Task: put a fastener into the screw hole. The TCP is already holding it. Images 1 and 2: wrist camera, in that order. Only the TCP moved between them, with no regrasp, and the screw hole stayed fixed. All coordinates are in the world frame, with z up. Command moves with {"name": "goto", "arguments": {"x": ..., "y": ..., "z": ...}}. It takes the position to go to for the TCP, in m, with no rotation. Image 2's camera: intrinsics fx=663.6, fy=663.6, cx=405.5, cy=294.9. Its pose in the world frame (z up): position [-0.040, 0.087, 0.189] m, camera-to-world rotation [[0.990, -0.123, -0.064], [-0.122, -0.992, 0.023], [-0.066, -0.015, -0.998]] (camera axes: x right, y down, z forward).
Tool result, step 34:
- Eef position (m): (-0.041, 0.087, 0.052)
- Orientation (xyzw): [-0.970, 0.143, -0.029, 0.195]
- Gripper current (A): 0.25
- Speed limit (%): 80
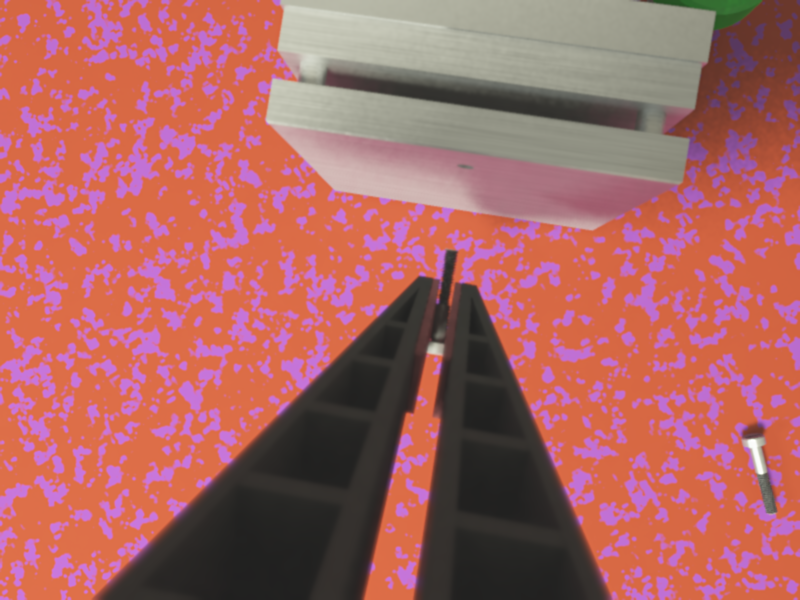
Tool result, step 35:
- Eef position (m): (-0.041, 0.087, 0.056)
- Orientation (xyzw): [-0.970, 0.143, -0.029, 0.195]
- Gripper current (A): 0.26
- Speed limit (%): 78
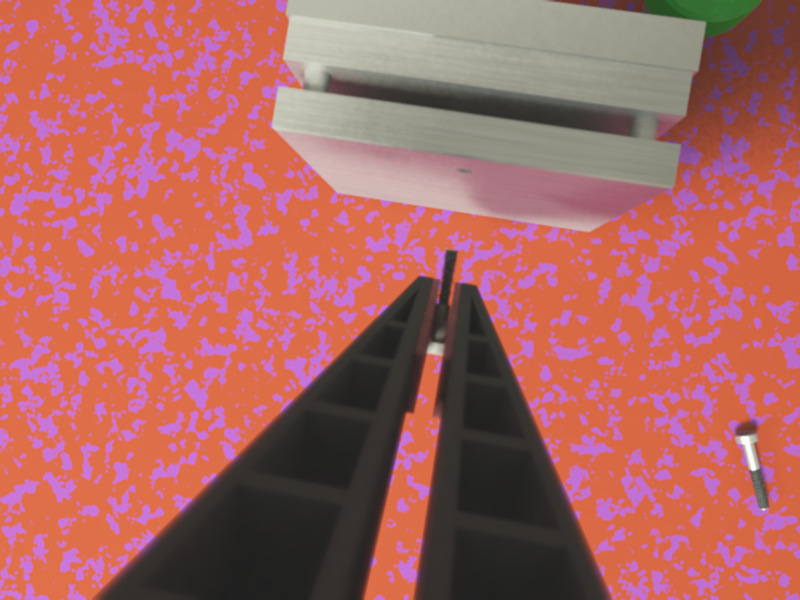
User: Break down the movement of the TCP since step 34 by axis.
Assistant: (0.000, 0.000, 0.004)
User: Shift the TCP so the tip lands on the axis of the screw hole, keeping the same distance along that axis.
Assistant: {"name": "goto", "arguments": {"x": -0.041, "y": 0.087, "z": 0.056}}
